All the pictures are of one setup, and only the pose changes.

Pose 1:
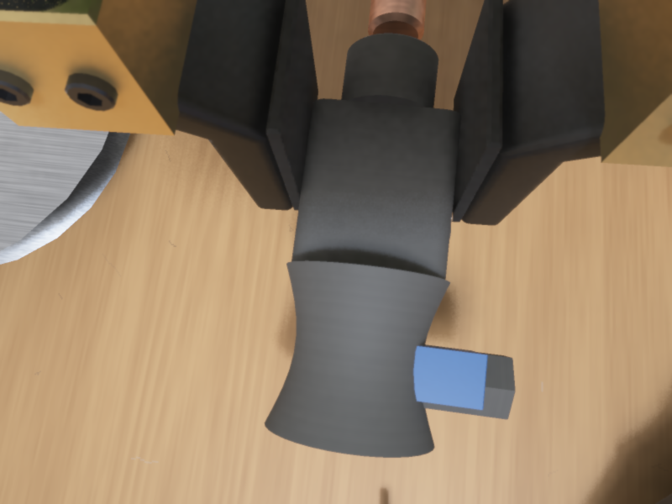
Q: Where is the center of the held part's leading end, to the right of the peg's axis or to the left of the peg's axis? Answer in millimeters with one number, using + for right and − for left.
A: -0.1
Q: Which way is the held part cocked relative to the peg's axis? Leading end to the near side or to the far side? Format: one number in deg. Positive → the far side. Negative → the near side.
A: -5.4
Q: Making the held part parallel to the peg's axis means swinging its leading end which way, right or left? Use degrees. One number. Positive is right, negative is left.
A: -1.3
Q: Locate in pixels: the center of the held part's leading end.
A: [392, 58]
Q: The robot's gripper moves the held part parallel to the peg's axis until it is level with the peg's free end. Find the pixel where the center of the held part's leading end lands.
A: [394, 36]

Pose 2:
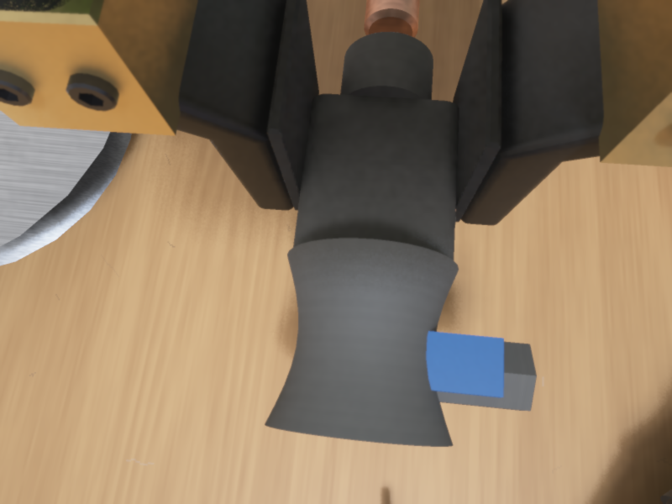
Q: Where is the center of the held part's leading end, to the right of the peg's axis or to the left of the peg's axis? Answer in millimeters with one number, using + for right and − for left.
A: 0.0
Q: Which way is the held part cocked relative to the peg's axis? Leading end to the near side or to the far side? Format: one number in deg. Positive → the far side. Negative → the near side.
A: -0.1
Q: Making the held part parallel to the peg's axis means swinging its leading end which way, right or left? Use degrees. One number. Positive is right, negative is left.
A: -0.2
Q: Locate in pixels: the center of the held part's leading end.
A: [388, 61]
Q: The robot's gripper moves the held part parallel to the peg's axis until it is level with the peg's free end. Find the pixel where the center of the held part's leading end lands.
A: [390, 33]

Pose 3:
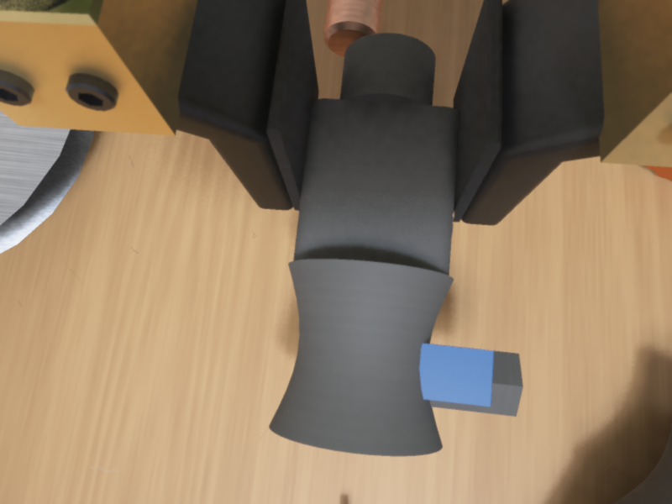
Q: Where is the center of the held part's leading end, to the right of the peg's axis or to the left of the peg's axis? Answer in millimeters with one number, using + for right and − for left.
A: 6.5
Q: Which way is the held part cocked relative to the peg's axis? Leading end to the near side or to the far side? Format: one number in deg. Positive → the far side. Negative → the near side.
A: -4.1
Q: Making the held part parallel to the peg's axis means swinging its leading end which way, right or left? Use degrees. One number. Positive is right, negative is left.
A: -0.3
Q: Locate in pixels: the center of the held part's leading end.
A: [389, 58]
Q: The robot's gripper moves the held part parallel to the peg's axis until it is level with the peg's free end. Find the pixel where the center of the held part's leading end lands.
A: [390, 47]

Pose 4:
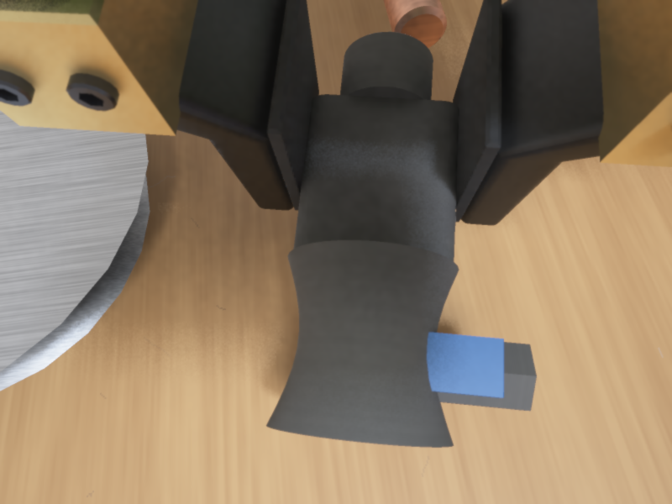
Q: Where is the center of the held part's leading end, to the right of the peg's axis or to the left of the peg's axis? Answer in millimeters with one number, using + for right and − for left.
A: -6.4
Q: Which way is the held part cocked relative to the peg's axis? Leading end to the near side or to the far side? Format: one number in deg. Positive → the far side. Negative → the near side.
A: -6.0
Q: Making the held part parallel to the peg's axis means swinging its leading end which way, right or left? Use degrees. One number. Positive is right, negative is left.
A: -16.6
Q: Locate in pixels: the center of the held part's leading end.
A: [388, 61]
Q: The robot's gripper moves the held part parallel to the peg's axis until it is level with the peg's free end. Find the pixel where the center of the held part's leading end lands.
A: [382, 41]

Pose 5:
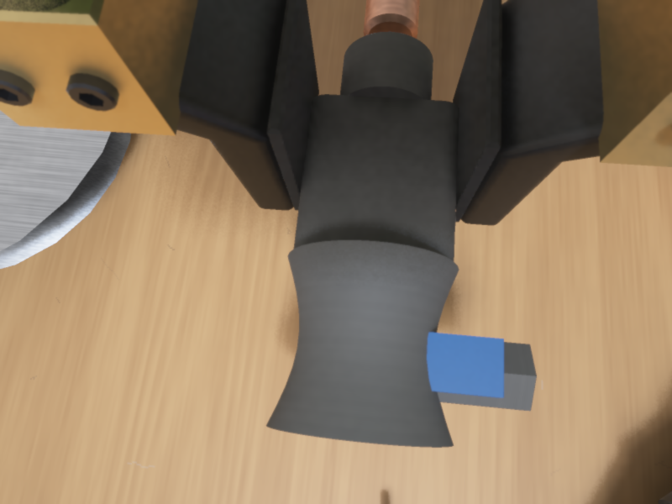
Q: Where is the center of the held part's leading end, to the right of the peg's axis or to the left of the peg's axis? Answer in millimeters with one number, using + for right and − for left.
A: 0.0
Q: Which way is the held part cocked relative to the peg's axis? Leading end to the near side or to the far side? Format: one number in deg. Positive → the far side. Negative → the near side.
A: 0.0
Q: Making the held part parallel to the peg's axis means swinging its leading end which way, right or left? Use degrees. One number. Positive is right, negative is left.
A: 0.0
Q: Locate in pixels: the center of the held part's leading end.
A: [388, 61]
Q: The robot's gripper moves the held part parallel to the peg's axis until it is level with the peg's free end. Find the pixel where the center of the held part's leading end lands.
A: [390, 37]

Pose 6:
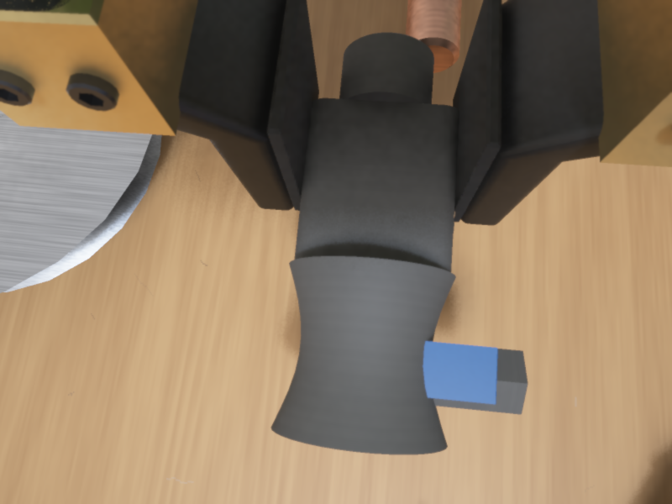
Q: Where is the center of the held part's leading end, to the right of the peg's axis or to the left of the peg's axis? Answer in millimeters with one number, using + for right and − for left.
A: -6.9
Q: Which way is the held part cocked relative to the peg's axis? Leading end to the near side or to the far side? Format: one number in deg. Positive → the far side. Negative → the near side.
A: -4.0
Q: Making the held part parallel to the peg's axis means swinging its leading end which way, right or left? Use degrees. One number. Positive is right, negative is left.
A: -0.3
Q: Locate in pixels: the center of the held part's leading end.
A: [388, 59]
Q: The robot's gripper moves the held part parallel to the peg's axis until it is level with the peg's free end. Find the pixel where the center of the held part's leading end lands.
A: [389, 48]

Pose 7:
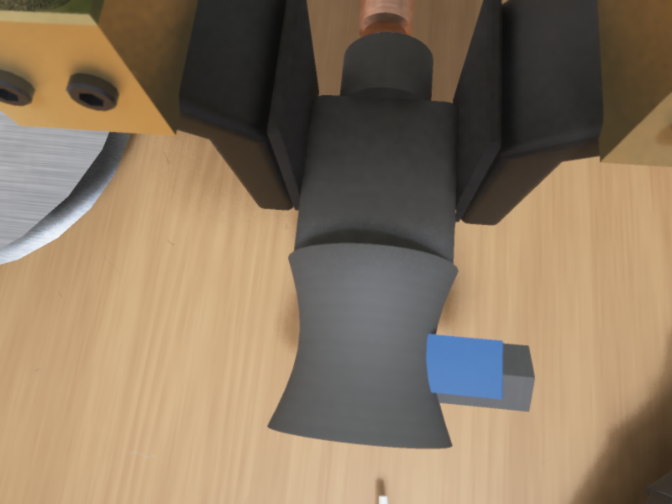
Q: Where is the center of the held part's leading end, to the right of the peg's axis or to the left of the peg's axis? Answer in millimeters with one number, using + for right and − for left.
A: 0.9
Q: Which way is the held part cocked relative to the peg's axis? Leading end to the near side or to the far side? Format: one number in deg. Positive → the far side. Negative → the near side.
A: 0.0
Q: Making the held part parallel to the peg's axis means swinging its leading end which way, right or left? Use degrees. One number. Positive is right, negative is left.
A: 0.0
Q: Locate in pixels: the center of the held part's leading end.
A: [388, 61]
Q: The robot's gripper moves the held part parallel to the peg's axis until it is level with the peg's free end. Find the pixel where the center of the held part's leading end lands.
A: [390, 31]

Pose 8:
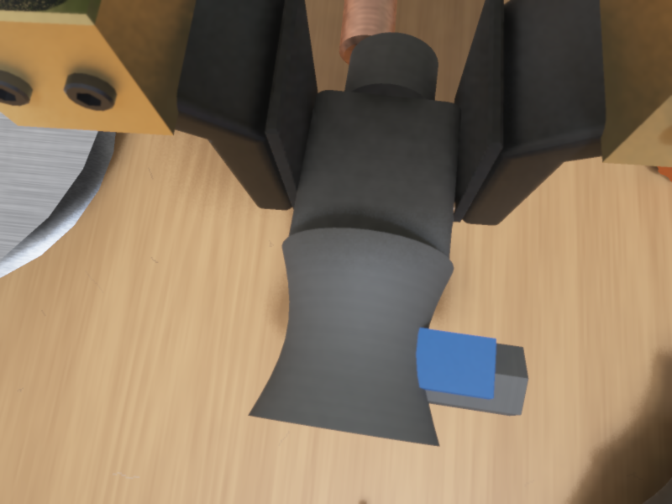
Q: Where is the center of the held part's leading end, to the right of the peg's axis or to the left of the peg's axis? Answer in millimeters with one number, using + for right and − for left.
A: 4.7
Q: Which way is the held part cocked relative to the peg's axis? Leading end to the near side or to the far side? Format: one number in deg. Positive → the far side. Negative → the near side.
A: 4.8
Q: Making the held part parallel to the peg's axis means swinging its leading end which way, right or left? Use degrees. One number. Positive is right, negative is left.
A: -3.1
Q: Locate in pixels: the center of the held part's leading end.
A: [393, 63]
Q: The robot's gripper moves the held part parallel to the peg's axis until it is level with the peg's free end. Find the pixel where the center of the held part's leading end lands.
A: [394, 59]
